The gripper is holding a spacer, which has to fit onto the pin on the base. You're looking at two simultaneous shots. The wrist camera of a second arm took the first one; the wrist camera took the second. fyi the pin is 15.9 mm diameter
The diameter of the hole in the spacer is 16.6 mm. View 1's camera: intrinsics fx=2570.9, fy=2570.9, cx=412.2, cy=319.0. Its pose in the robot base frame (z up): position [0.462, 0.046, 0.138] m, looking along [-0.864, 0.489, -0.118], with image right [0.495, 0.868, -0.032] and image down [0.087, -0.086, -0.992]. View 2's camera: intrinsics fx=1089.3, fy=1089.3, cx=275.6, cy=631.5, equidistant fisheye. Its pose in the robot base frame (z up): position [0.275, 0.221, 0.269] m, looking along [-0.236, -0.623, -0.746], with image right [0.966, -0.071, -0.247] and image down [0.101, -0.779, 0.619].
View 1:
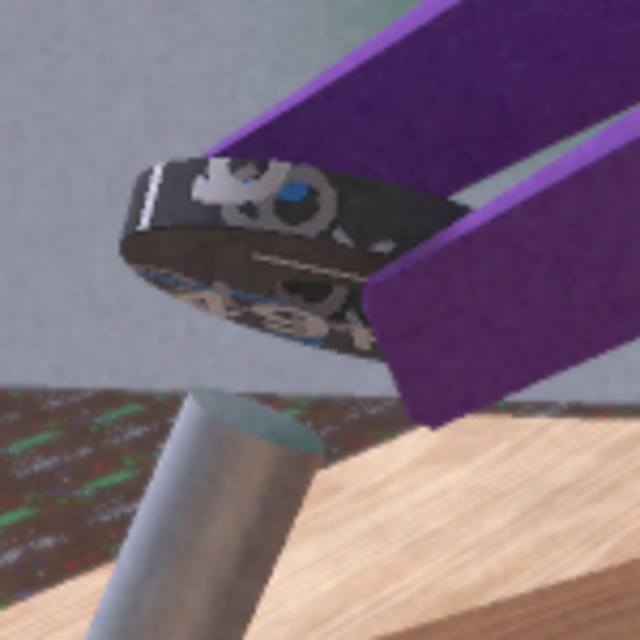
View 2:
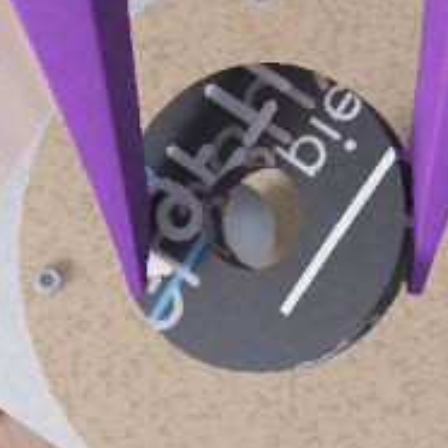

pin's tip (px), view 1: [258, 419]
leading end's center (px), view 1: [347, 306]
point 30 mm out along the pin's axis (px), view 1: [370, 161]
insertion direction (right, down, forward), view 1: [-0.40, 0.90, 0.16]
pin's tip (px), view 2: [228, 226]
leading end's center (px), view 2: [271, 219]
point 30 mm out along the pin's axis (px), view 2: [219, 215]
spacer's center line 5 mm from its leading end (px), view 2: [257, 217]
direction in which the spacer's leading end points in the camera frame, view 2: [0.42, -0.25, 0.87]
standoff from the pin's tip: 16.0 mm
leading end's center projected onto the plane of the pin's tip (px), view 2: [271, 225]
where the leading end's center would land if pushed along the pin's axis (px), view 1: [286, 446]
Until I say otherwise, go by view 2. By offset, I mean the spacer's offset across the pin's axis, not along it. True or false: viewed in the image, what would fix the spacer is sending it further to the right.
False
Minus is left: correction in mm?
-7.4 mm
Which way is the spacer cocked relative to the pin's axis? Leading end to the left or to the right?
right
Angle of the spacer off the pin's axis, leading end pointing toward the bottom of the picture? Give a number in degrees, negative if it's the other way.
2
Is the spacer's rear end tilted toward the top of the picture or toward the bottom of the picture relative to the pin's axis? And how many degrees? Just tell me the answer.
2° up
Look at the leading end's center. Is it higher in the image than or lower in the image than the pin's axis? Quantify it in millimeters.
0.2 mm higher
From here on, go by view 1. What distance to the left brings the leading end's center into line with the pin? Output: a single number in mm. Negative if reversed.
3.8
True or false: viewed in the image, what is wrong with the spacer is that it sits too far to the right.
True
